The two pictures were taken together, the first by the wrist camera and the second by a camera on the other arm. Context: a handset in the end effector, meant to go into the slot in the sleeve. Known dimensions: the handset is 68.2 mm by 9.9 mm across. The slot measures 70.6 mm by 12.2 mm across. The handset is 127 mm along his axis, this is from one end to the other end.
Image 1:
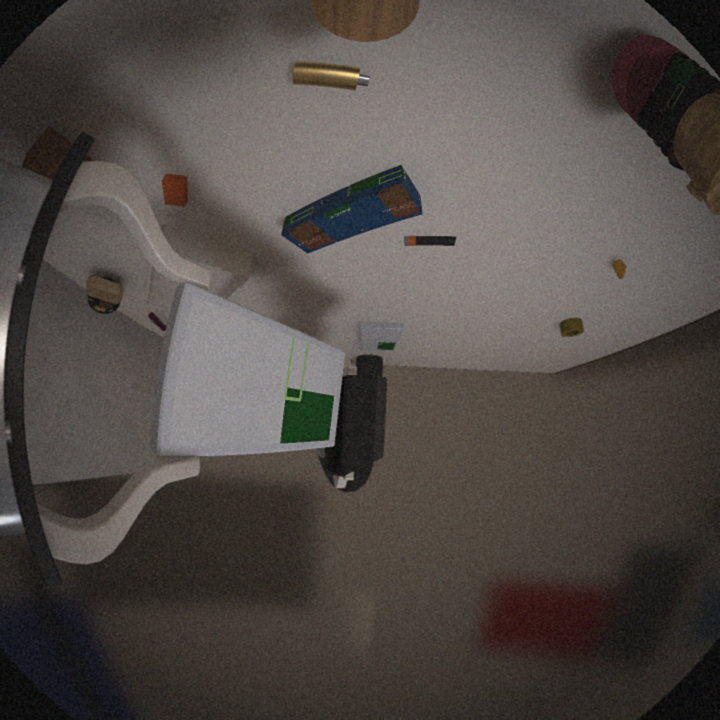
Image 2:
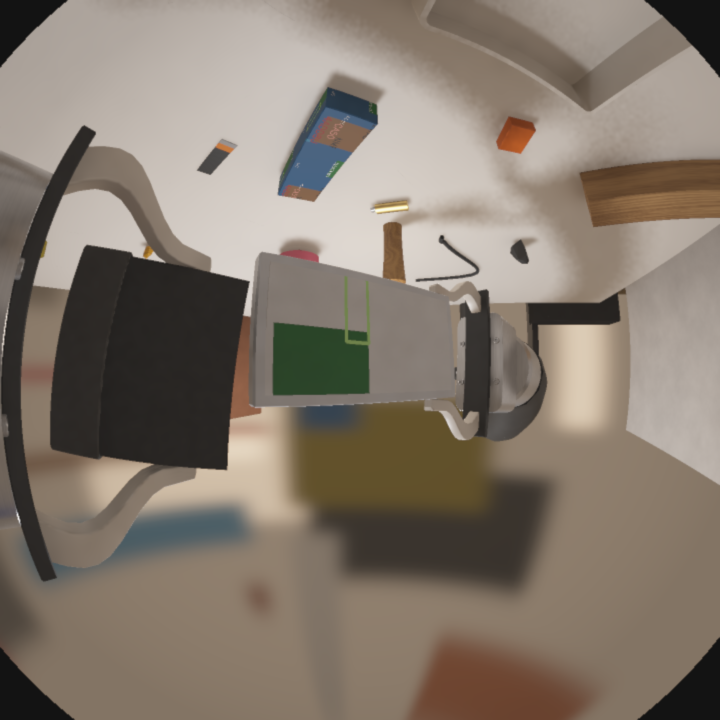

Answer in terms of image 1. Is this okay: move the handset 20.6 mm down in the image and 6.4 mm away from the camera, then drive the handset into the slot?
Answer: No. Swing the handset's back end 6° down in the image, pivoting on its leading end. Then make that move, and slide it straight in.
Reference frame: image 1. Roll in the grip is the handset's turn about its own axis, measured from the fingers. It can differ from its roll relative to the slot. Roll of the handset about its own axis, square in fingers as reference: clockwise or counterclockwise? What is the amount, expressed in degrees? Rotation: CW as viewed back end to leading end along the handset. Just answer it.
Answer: Clockwise, 1°
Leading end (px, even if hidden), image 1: (334, 398)
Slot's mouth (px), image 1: (335, 426)
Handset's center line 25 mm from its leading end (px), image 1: (313, 394)
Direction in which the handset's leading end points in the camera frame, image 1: [0.46, 0.20, 0.87]
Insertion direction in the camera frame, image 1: [0.47, 0.09, 0.88]
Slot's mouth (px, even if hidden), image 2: (231, 374)
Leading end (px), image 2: (251, 326)
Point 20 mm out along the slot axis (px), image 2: (277, 380)
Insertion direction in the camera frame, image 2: [-0.84, -0.15, -0.53]
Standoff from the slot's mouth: 6.0 mm
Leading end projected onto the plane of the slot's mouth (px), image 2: (238, 323)
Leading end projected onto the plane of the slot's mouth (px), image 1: (338, 397)
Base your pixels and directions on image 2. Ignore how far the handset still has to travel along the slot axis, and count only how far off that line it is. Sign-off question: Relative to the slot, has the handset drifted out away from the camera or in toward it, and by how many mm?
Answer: Out away from the camera, 4.8 mm
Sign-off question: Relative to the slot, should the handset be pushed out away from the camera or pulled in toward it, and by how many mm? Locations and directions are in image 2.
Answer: In toward the camera, 4.8 mm
